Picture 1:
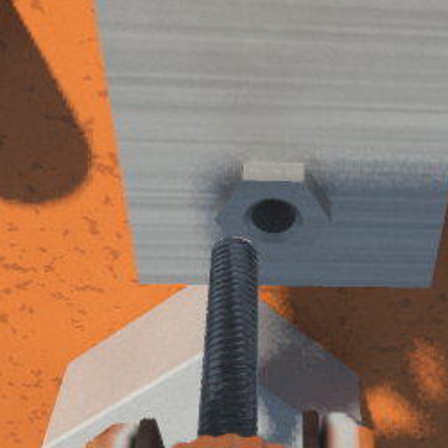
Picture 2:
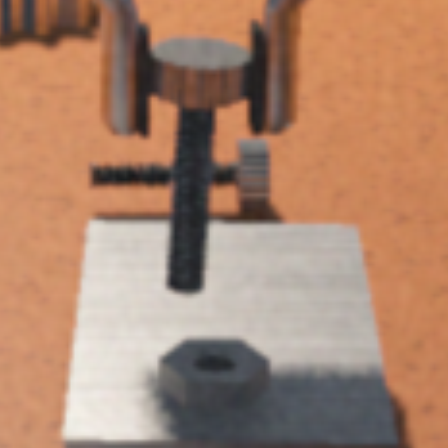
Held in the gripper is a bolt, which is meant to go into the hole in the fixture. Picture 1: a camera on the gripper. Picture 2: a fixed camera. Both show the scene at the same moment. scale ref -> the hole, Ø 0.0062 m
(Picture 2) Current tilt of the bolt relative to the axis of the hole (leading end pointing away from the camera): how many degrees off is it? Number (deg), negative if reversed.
1

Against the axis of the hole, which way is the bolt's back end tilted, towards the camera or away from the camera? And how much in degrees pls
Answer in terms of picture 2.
towards, 1°

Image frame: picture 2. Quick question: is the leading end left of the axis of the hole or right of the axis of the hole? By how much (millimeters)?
left, 4.5 mm

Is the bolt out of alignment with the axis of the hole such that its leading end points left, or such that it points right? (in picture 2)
left

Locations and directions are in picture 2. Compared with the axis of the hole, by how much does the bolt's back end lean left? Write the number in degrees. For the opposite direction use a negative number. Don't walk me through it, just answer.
-3

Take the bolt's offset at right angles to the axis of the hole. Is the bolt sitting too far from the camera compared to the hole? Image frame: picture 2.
Yes

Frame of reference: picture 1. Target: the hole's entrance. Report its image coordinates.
(273, 221)

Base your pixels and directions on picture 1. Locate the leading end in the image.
(235, 252)

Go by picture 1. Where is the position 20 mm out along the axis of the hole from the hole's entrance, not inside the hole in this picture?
(267, 332)

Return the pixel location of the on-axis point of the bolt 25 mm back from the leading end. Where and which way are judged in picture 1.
(228, 429)

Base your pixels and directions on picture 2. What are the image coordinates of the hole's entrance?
(214, 359)

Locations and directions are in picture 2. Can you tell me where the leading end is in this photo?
(184, 287)

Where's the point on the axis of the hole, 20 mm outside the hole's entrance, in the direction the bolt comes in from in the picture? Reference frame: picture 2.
(217, 231)

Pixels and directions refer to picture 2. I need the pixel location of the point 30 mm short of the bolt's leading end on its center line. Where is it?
(198, 92)

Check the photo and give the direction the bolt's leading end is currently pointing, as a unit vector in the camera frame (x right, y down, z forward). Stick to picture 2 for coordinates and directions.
[-0.06, 0.95, 0.31]

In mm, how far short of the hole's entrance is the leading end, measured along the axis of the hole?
9.9 mm

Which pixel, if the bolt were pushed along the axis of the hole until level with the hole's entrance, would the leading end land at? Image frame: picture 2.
(183, 349)

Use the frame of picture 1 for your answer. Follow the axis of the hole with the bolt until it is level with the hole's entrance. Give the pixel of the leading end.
(240, 203)

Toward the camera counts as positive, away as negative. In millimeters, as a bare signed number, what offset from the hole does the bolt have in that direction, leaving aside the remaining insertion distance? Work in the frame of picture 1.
2.8

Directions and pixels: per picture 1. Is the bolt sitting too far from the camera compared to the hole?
No
